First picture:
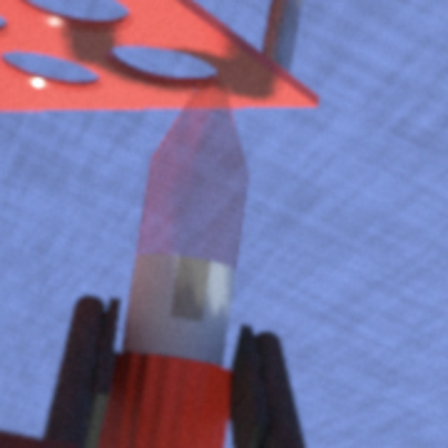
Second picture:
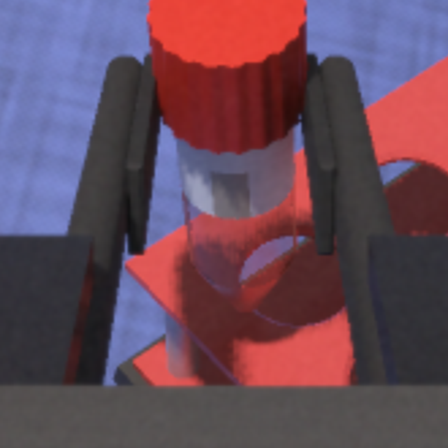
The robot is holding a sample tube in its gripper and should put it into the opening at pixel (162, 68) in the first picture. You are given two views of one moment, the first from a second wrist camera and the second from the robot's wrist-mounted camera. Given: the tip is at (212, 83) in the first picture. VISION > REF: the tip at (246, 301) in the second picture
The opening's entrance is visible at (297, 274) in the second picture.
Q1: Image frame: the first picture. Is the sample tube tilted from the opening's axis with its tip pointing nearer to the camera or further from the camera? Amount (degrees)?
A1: 1° further

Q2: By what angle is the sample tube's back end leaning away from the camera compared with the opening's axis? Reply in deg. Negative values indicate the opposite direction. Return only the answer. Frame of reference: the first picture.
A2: -1

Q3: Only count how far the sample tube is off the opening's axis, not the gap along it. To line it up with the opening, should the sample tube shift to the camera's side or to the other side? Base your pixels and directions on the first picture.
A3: the other side

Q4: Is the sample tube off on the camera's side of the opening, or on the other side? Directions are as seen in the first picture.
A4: the camera's side

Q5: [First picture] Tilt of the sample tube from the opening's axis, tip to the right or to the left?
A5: Left
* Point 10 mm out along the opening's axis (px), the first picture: (149, 132)
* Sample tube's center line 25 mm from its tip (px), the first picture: (187, 253)
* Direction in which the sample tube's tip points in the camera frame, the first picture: [0.14, -0.97, 0.19]
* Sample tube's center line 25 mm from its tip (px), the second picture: (238, 182)
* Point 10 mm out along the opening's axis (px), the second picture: (299, 229)
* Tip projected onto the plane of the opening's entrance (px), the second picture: (245, 314)
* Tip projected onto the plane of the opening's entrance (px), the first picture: (215, 65)
